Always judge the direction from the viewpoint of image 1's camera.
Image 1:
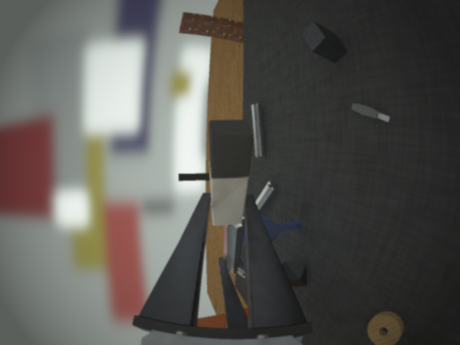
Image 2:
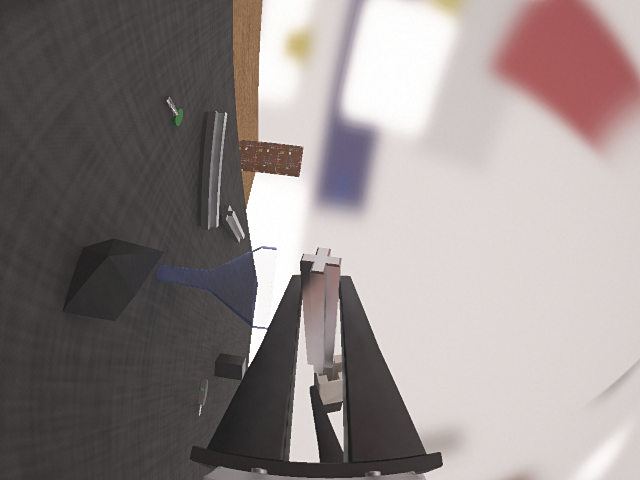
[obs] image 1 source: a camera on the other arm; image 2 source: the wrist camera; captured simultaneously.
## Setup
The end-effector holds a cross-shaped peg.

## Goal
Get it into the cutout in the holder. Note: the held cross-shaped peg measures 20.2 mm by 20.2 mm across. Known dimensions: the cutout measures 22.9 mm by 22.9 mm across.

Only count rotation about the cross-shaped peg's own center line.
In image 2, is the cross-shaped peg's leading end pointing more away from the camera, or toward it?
Away
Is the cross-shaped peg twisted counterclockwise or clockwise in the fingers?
Counterclockwise
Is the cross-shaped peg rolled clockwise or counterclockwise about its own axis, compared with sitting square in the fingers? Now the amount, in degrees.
Counterclockwise, 9 deg
